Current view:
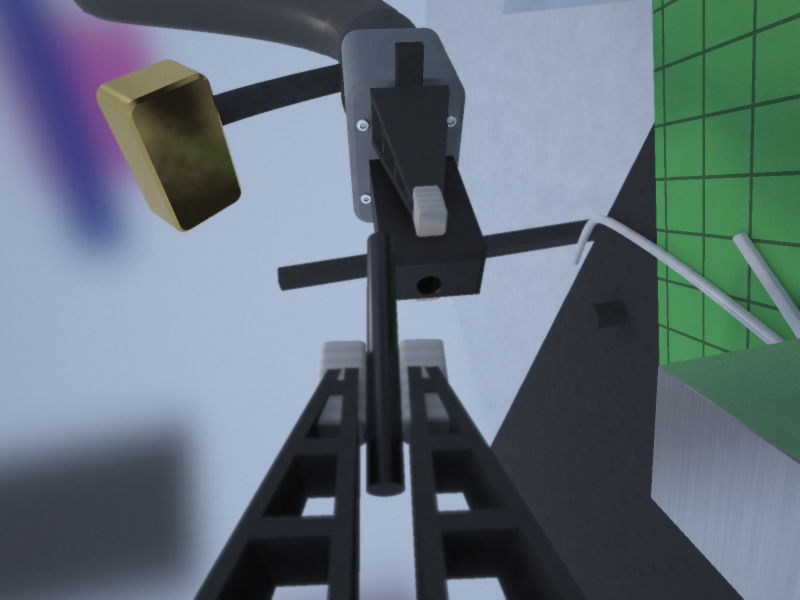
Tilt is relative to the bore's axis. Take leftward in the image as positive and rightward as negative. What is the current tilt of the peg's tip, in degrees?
-5°
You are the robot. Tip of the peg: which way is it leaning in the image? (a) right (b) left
a
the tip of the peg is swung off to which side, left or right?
right
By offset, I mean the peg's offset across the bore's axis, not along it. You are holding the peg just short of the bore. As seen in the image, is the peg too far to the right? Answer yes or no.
No
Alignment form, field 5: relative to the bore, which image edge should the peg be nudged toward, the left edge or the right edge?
Right edge
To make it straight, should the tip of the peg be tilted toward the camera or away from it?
The tip should be tilted 3° away from the camera.
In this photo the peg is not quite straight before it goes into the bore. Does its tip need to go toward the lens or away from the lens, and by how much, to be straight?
Away from the lens, 3°
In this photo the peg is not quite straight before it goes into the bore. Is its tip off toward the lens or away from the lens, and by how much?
Toward the lens, 3°
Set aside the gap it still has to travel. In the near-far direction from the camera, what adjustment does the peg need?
Move it farther from the camera.
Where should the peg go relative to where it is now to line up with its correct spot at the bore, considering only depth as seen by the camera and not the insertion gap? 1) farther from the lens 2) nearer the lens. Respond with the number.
1
